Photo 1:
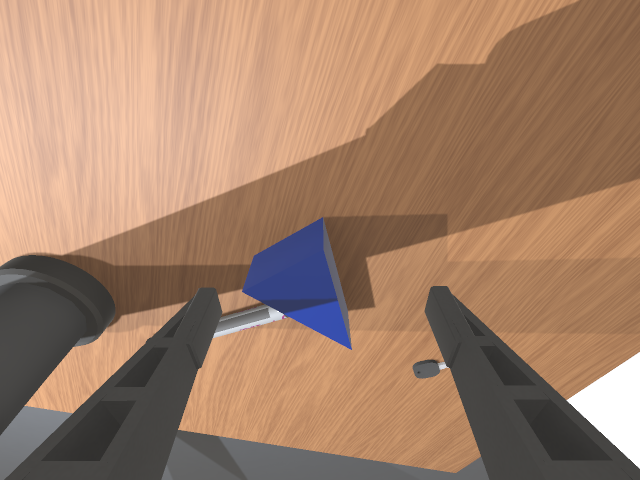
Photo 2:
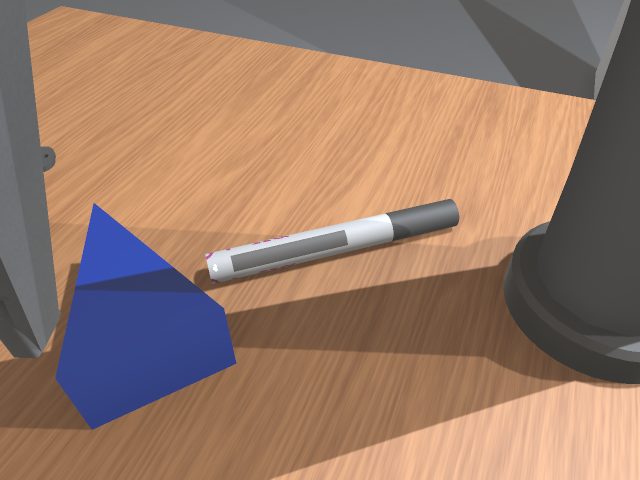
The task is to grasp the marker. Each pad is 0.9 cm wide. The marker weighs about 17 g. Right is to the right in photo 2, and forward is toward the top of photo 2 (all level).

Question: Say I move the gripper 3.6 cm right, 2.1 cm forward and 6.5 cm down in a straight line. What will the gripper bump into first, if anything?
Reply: Nothing
